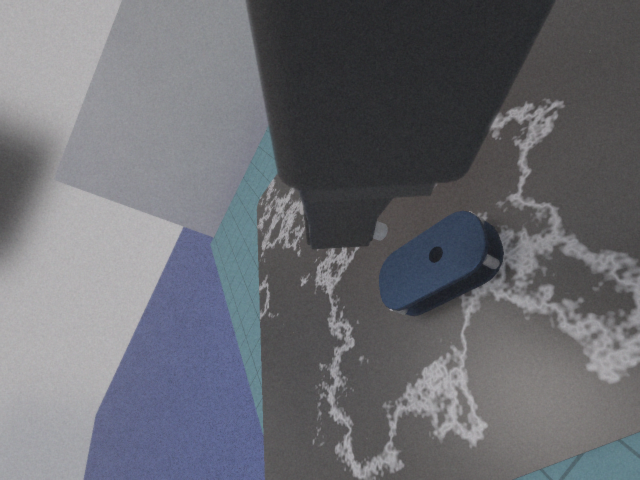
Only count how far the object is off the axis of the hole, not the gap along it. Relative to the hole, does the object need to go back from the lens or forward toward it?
Back from the lens, 3.6 mm.
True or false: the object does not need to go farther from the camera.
False
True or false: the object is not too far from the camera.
True
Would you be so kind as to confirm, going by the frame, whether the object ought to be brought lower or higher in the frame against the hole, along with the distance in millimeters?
Higher, 1.4 mm
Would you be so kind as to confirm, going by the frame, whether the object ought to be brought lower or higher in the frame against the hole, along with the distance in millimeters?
Higher, 1.4 mm
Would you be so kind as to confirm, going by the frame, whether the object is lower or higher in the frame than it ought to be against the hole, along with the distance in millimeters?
Lower, 1.4 mm
